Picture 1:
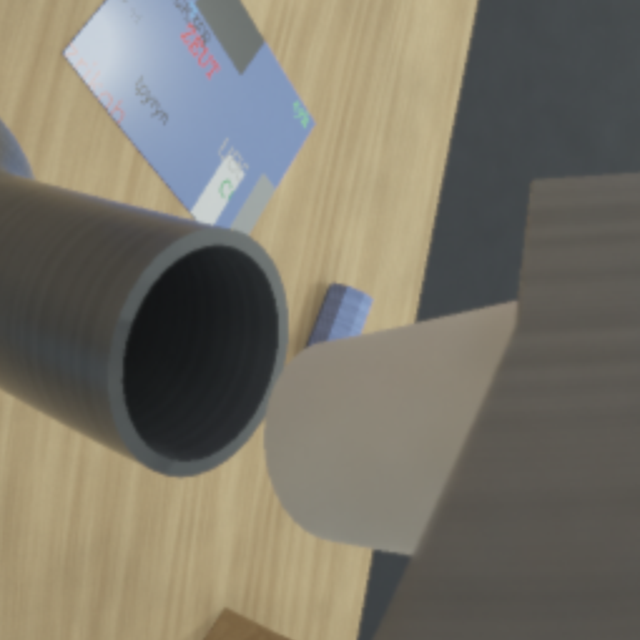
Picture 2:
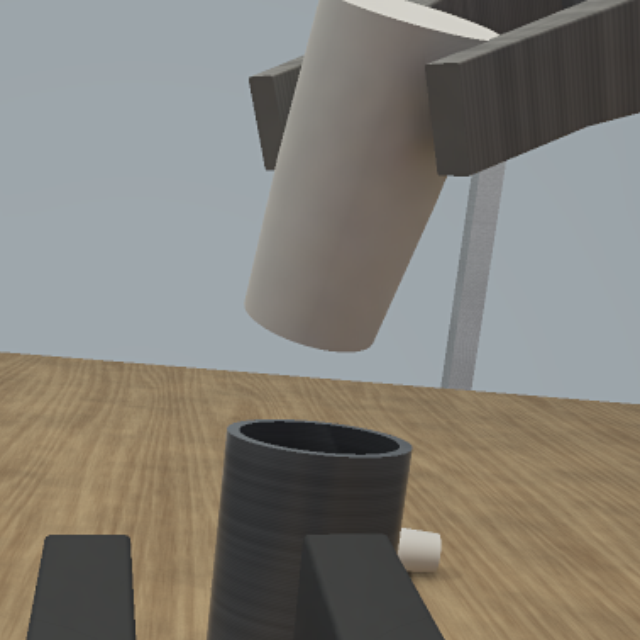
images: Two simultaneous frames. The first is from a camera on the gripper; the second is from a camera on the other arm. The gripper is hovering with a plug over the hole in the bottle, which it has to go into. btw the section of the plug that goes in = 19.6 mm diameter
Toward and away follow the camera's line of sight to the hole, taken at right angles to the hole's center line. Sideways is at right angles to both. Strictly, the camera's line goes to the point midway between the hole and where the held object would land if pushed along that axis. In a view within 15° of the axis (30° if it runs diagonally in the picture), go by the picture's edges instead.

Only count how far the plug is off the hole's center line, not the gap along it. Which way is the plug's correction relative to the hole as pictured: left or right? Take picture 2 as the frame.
Right
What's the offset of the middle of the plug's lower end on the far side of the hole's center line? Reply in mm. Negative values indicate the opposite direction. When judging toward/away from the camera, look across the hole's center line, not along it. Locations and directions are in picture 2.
4
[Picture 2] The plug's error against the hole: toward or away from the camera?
Away
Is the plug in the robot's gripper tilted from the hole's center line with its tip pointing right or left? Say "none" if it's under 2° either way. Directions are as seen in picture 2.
Left
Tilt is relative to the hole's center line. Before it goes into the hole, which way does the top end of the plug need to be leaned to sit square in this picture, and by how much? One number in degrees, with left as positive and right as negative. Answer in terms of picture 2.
12°
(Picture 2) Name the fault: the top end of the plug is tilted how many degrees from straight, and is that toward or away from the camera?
16 degrees toward the camera
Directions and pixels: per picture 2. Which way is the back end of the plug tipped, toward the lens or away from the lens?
Toward the lens
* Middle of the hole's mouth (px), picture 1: (207, 355)
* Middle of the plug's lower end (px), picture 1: (340, 441)
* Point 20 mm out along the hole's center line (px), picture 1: (393, 415)
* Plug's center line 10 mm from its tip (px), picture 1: (434, 439)
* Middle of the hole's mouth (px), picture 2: (318, 436)
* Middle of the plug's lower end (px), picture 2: (308, 320)
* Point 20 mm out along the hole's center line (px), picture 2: (337, 277)
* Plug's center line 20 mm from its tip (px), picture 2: (360, 167)
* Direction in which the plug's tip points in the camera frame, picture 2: [-0.23, 0.82, 0.52]
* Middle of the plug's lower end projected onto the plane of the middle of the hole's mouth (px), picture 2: (296, 429)
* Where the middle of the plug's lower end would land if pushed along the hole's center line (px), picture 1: (217, 397)
